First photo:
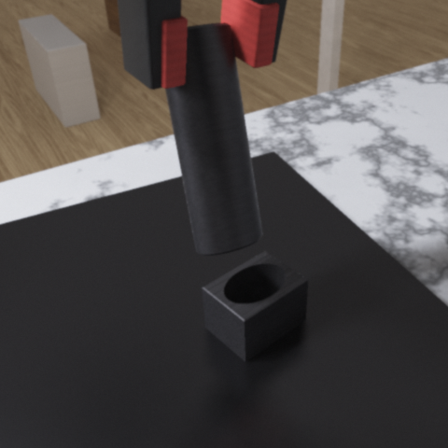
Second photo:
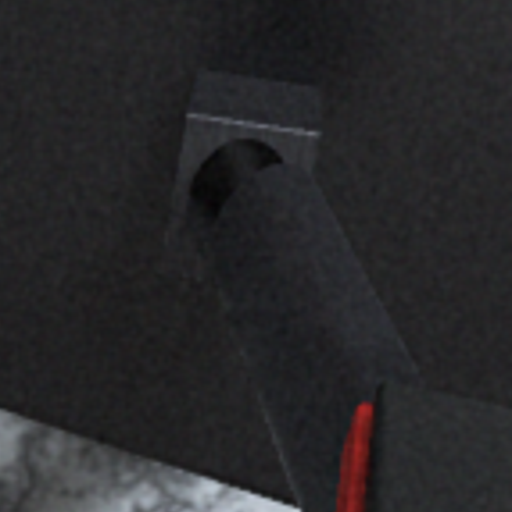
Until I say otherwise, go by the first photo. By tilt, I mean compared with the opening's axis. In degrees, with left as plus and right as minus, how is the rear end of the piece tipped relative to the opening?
+7°

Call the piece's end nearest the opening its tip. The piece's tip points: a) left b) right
b

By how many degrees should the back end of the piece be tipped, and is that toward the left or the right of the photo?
7°, toward the right.

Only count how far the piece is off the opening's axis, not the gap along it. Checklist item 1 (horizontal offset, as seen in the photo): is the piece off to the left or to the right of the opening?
Left

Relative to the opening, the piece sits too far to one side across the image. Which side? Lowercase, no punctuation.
left

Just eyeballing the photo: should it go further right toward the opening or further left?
It should go further right.

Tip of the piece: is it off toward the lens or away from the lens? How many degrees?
Toward the lens, 20°

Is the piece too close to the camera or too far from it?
Too close

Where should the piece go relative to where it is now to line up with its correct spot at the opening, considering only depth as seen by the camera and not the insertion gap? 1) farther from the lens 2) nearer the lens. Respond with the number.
1

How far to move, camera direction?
2.0 mm away from the camera.
